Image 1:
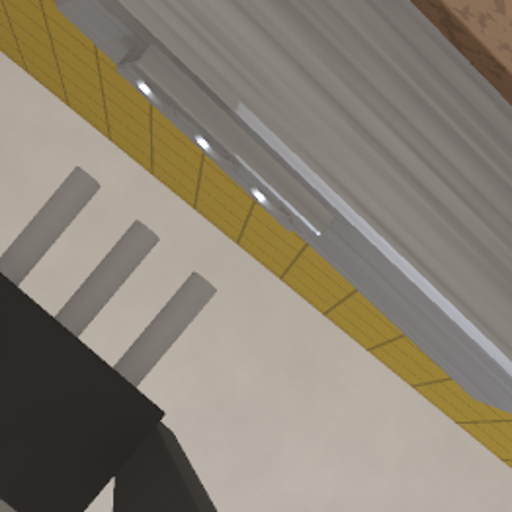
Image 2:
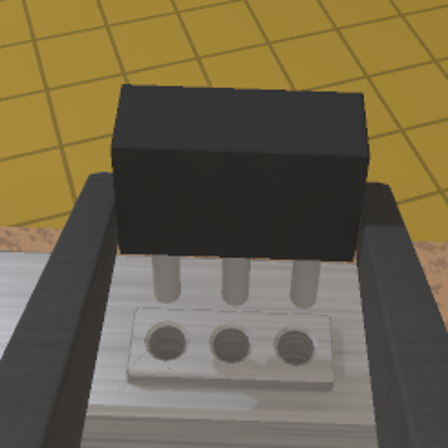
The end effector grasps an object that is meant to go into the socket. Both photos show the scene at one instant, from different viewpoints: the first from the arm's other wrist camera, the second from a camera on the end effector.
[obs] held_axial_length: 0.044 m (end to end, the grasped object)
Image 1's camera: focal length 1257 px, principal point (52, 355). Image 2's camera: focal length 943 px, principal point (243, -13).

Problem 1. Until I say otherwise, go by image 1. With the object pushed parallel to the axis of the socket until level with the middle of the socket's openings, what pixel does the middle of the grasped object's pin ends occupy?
(214, 150)

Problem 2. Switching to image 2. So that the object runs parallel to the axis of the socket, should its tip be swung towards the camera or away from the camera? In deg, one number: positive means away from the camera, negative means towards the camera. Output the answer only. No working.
0

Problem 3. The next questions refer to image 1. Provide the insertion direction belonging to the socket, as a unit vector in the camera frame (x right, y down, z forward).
[0.64, -0.76, 0.00]

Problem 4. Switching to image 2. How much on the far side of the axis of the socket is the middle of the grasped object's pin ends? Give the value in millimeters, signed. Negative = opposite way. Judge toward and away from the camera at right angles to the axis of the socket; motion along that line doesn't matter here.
0

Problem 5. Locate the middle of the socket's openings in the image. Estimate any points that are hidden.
(231, 342)

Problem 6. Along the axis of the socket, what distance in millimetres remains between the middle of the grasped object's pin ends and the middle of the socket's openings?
15 mm

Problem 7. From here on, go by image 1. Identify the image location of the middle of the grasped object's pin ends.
(147, 229)

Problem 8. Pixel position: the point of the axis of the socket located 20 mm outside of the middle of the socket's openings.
(129, 255)

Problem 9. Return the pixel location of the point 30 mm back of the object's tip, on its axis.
(18, 384)

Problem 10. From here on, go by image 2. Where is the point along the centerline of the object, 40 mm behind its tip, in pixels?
(240, 137)

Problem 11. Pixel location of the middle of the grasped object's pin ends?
(235, 294)

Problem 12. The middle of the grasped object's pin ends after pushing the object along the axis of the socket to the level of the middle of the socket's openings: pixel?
(233, 342)

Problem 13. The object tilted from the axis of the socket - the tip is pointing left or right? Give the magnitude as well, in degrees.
0 degrees

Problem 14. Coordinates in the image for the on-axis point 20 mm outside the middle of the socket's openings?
(233, 278)

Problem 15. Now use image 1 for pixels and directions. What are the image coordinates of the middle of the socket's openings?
(216, 152)
